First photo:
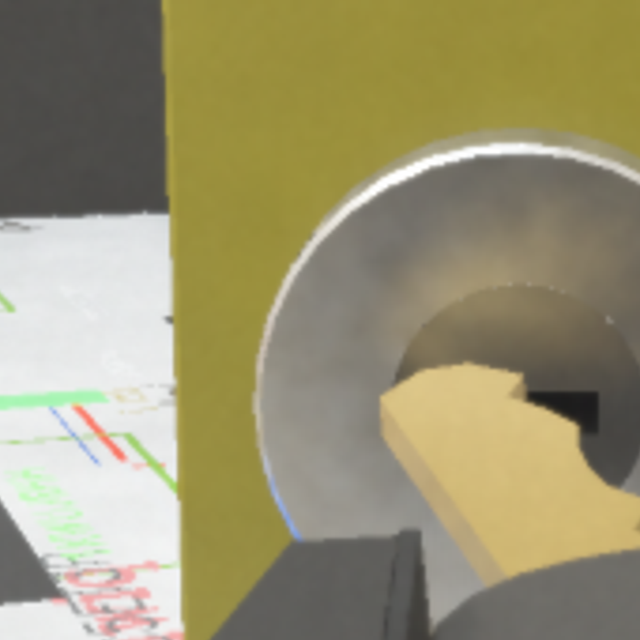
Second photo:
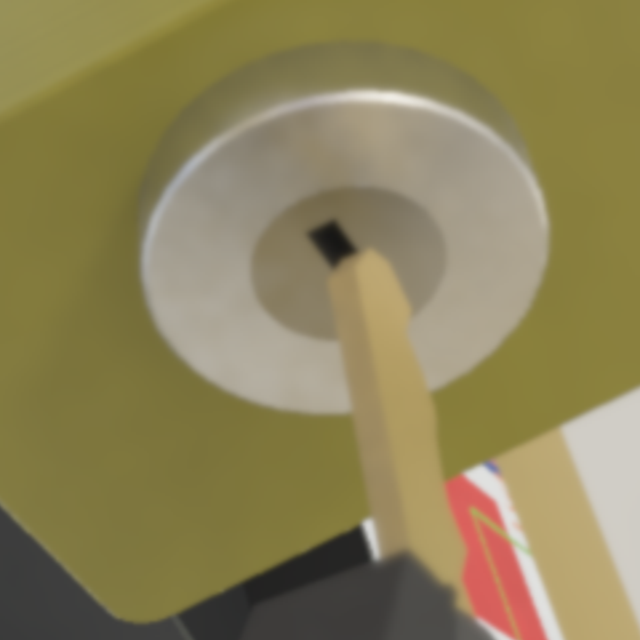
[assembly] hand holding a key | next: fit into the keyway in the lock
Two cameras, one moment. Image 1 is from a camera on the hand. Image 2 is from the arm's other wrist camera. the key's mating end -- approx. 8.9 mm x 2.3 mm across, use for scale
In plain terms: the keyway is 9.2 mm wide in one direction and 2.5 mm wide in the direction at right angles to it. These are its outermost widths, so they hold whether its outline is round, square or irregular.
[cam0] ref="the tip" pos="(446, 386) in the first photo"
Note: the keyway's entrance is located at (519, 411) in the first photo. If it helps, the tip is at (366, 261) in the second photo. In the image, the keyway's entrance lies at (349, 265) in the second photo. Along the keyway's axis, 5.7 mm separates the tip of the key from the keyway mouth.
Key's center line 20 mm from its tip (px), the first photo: (554, 523)
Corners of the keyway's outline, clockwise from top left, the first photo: (439, 388), (599, 391), (598, 434), (439, 431)
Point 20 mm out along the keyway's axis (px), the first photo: (510, 506)
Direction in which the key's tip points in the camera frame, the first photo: [-0.32, -0.40, 0.86]
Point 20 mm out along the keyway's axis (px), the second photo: (384, 447)
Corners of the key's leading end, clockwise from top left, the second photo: (343, 260), (370, 248), (388, 262), (361, 274)
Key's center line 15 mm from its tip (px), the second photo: (402, 445)
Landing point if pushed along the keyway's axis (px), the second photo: (356, 214)
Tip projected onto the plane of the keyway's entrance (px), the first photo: (451, 363)
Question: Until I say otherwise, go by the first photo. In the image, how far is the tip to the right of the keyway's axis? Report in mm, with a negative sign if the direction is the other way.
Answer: -3.9
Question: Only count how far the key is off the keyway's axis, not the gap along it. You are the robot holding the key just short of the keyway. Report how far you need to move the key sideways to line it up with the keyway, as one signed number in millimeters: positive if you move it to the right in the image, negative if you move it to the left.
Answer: +3.9 mm
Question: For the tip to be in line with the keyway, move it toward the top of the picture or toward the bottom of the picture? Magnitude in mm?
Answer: 2.9 mm down
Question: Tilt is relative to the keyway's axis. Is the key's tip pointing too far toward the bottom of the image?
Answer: No
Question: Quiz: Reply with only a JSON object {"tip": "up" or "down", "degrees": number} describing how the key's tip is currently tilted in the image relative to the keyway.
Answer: {"tip": "up", "degrees": 7}
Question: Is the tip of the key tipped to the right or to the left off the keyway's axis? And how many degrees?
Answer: 18° left
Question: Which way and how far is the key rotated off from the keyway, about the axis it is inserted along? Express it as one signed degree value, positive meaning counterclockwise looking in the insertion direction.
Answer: +5°
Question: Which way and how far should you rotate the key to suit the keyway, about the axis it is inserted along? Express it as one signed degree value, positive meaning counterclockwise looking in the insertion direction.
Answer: -5°
